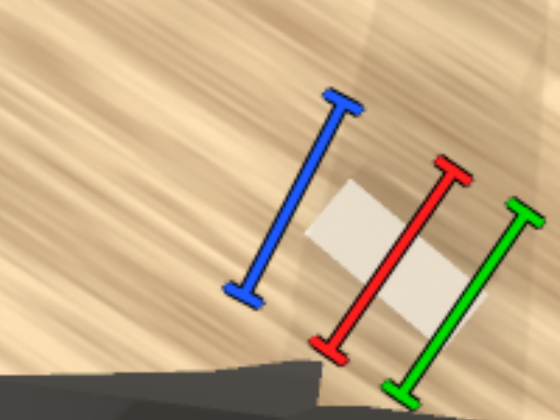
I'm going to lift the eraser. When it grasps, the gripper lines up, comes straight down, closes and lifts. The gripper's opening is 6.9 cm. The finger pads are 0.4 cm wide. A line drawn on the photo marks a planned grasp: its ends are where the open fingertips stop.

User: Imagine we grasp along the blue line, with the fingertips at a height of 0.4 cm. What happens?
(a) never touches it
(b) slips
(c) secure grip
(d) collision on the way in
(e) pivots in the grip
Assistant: a
